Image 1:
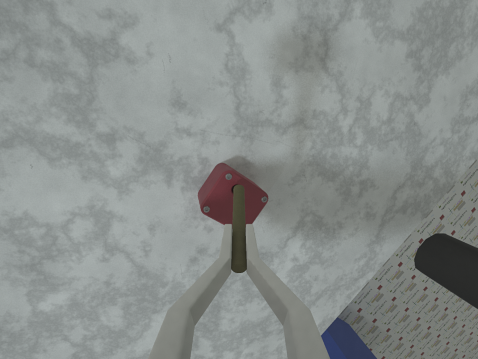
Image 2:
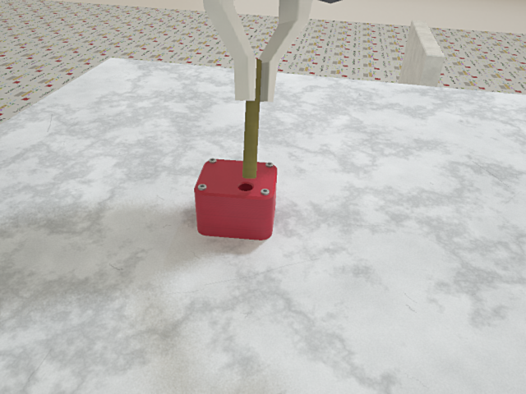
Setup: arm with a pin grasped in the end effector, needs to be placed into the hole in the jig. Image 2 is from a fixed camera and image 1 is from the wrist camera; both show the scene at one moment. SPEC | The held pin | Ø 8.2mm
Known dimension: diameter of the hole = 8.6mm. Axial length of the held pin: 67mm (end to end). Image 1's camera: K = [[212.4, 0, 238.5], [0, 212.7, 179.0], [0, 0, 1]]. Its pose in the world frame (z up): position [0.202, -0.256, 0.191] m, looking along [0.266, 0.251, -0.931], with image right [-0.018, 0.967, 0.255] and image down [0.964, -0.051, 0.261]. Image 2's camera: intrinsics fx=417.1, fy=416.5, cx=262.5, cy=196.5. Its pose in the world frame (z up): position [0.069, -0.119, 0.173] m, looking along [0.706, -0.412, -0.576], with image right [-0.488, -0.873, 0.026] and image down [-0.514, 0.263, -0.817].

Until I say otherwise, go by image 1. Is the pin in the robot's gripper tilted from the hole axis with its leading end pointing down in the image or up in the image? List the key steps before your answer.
Leading end at (238, 188)
50 mm back along its center line: (238, 242)
If it were straight, that would be at (262, 215)
The difference has a component of 28.2 px down in the image
At about 1.59 px/mm, that's 28.2 / 1.59 = 17.7 mm
Its back end leans asin(17.7 / 50) = 21° that way, so its leading end points up in the image
Answer: Up
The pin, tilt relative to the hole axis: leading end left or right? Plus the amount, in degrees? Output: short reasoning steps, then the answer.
Leading end at (238, 188)
50 mm back along its center line: (238, 242)
If it were straight, that would be at (262, 215)
The difference has a component of 20.3 px left
At about 1.7 px/mm, that's 20.3 / 1.7 = 11.9 mm
Its back end leans asin(11.9 / 50) = 14° that way, so its leading end points right
Answer: Right, 14 deg
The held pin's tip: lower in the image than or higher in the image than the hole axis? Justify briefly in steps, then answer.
Leading end at (238, 188), hole at (236, 189)
Gap along the axis ≈ 8.0 mm
Pushed straight in, it lands at (236, 185)
Its miss has a component of 4.5 px up in the image
Scale that way ≈ 1.18 px/mm
Offset = 4.5 / 1.18 = 3.8 mm
Answer: Higher
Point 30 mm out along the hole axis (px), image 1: (247, 203)
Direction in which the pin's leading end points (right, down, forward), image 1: [0.00, -0.59, 0.80]
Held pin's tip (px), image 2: (249, 177)
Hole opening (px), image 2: (245, 186)
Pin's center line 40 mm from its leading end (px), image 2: (252, 108)
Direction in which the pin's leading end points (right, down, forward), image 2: [-0.05, 0.98, 0.17]
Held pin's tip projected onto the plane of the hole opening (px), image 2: (249, 189)
